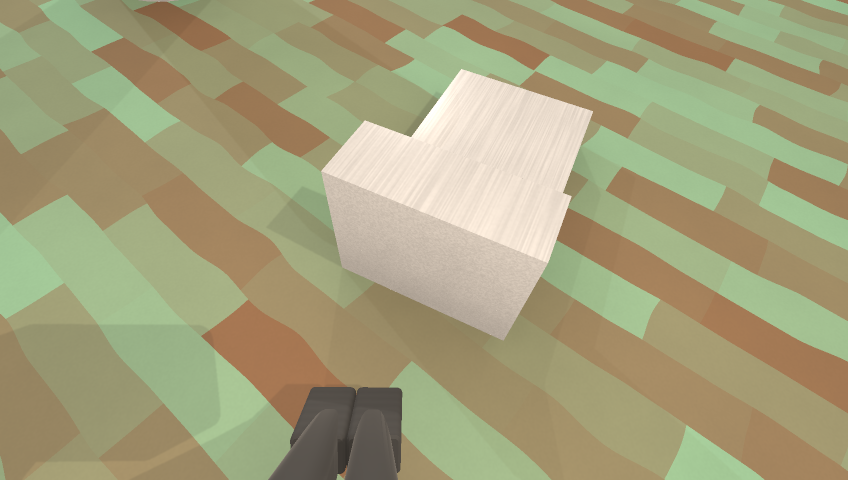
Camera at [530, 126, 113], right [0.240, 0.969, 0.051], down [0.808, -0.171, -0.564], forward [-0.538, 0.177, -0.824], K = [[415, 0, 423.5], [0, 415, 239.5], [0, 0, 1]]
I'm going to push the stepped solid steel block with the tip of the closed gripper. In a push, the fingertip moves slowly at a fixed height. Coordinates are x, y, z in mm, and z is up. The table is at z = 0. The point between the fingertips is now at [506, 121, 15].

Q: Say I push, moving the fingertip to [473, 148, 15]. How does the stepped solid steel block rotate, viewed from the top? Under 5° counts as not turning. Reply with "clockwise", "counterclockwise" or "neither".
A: neither

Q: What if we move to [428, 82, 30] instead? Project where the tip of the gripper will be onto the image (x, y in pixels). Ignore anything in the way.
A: [167, 139]

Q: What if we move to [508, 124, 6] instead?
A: [372, 417]
